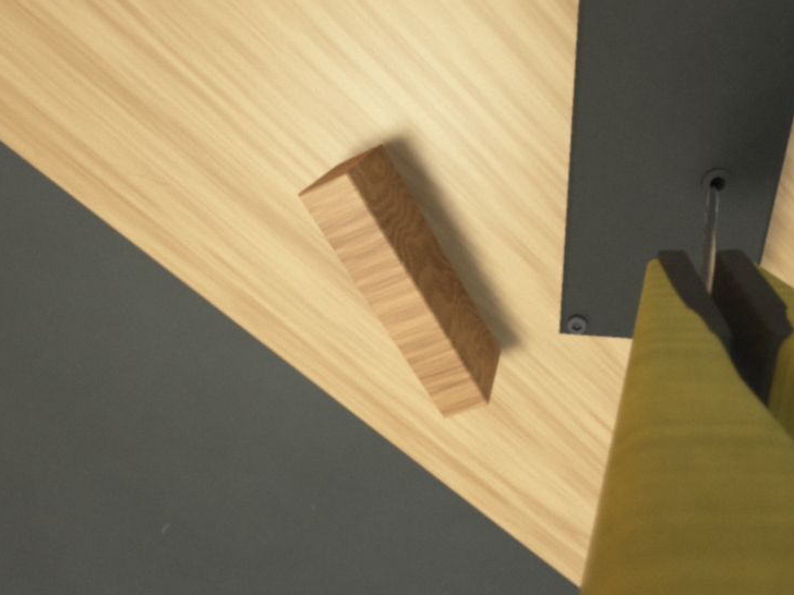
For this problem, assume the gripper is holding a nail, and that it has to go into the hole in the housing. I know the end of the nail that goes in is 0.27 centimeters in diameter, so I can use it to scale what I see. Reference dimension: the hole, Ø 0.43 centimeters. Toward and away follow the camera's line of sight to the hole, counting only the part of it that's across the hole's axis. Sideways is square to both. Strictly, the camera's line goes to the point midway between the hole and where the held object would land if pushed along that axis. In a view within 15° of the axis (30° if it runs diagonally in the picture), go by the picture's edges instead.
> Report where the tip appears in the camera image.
(713, 187)
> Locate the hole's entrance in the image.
(717, 184)
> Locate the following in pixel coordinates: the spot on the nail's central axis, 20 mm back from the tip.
(710, 222)
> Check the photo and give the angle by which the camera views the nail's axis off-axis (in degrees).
25
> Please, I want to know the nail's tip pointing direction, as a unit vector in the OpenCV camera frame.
[0.28, -0.52, 0.80]
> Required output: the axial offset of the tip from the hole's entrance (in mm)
2.5
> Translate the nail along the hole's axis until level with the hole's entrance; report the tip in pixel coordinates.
(711, 184)
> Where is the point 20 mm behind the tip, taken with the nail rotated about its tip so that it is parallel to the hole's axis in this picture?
(730, 214)
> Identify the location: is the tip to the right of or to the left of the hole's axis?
left
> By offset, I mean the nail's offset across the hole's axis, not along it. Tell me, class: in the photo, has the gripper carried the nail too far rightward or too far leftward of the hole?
It has carried it too far leftward.
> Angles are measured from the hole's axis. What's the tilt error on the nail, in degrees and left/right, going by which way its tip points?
13° right
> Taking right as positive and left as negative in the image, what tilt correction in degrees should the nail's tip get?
-13°
